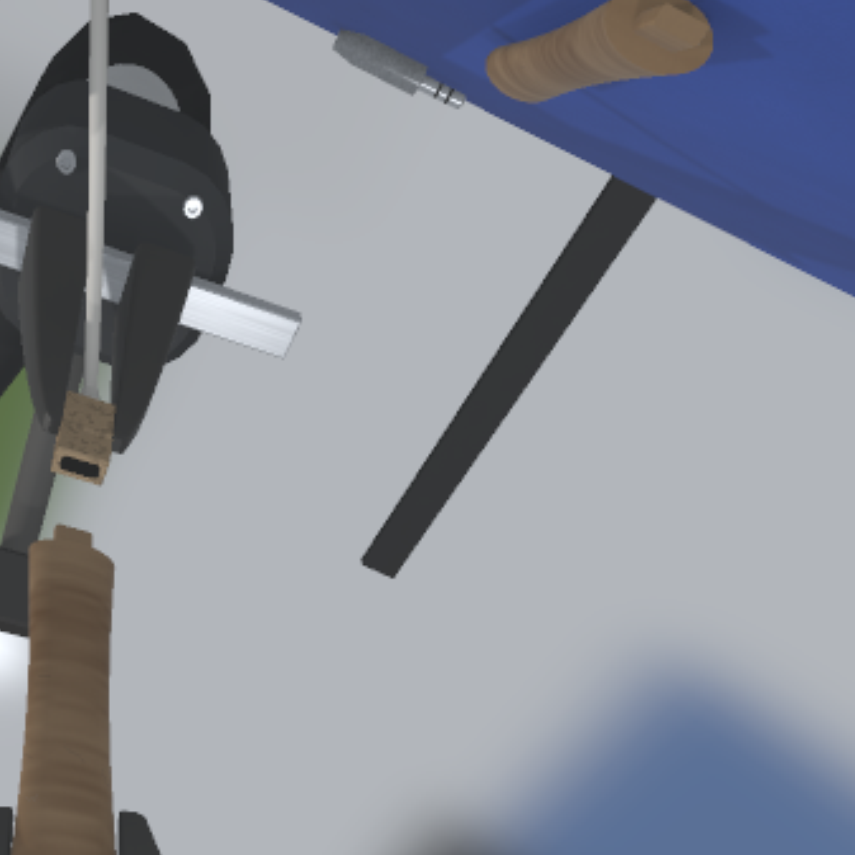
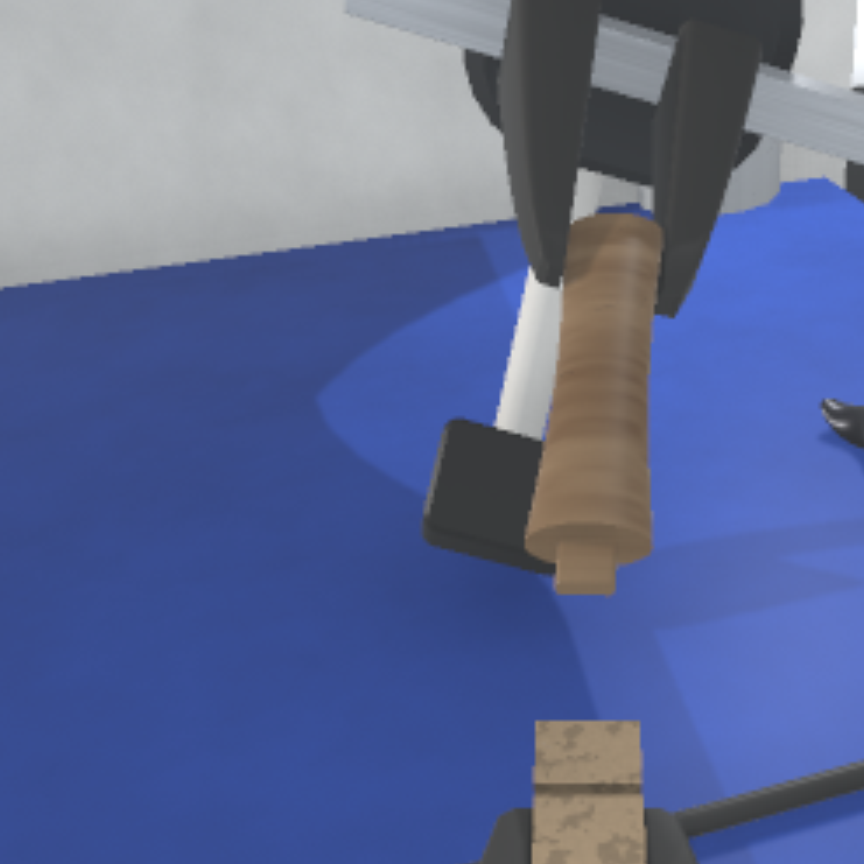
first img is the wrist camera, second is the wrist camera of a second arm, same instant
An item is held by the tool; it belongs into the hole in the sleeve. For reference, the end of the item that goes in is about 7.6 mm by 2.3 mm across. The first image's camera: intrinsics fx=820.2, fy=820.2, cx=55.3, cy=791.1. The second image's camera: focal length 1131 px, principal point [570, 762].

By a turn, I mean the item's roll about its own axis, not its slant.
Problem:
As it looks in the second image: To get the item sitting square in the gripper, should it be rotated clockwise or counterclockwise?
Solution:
clockwise
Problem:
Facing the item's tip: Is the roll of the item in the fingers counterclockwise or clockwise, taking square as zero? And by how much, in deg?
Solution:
16° counterclockwise
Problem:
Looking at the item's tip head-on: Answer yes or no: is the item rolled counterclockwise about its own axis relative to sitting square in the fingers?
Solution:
yes
